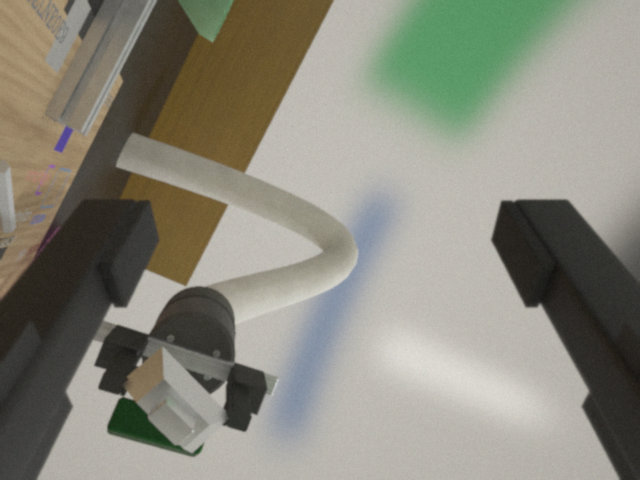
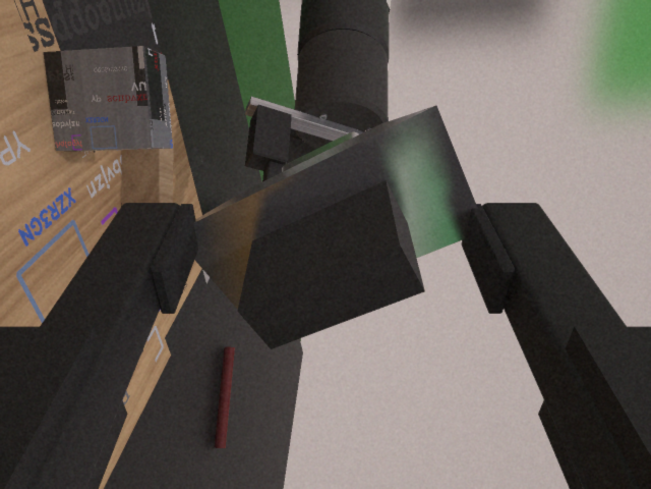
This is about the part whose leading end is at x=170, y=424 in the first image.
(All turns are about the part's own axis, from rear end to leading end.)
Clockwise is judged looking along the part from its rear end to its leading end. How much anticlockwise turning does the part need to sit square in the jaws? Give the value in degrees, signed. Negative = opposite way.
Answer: -28
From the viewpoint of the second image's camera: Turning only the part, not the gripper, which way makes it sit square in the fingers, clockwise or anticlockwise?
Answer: Clockwise
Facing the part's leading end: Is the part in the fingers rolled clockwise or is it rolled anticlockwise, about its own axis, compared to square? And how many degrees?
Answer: 28° clockwise
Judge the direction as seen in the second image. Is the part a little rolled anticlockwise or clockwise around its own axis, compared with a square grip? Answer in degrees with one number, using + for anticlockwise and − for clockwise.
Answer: 28
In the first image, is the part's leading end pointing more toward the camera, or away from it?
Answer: Toward
